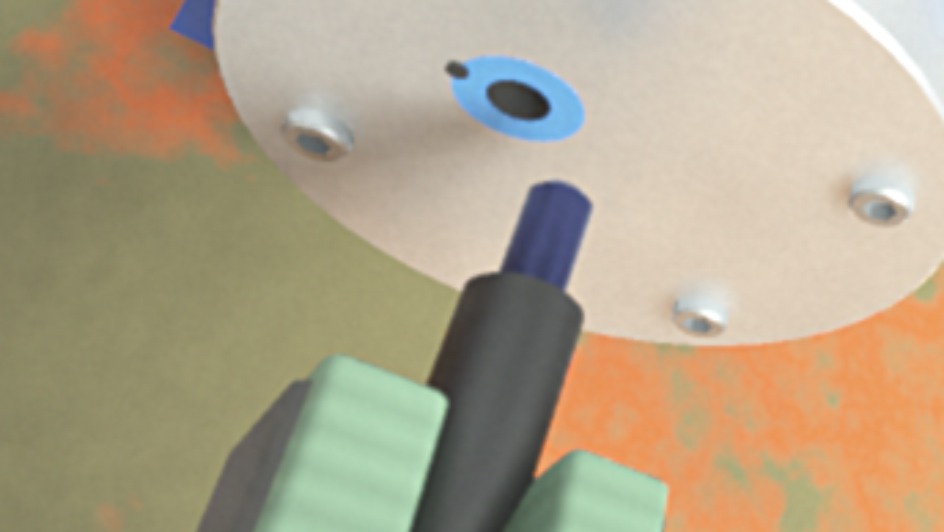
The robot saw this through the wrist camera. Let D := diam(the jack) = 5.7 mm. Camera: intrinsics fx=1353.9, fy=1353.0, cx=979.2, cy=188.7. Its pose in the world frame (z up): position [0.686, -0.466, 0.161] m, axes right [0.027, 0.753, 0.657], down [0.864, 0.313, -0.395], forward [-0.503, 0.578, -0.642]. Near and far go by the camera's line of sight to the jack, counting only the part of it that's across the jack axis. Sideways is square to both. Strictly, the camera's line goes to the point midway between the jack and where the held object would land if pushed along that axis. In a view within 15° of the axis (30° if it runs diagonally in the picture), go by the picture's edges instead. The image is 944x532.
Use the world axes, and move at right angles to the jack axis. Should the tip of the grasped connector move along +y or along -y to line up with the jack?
-y
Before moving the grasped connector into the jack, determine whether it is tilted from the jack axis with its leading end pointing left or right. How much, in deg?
0°
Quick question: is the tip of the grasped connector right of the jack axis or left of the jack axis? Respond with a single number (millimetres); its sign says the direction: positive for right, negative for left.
6.1
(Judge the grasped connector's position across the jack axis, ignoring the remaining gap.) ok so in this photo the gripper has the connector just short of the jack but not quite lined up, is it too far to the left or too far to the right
too far to the right
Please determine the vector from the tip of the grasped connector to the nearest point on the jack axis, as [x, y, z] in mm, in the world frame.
[-0.8, -5.1, -4.0]
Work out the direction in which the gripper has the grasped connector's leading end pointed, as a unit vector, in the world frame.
[-0.99, 0.17, 0.00]
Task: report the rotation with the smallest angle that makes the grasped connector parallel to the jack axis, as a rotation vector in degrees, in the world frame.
[0, 0, 0]
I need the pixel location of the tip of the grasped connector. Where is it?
[563, 193]
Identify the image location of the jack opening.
[518, 100]
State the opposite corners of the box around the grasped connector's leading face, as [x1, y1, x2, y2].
[540, 179, 586, 206]
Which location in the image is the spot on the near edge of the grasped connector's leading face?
[568, 181]
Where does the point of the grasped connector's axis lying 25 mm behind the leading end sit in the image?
[466, 468]
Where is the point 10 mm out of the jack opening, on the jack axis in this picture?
[483, 191]
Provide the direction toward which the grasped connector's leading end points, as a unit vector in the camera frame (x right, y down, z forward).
[0.10, -0.80, 0.59]
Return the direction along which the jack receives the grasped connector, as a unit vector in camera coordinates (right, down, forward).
[0.10, -0.80, 0.59]
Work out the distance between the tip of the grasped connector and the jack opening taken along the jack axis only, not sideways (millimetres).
9.3 mm
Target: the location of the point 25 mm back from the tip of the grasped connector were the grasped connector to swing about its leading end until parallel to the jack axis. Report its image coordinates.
[468, 468]
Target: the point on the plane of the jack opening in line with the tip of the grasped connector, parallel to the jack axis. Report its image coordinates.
[592, 108]
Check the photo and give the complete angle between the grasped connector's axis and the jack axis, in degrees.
0°
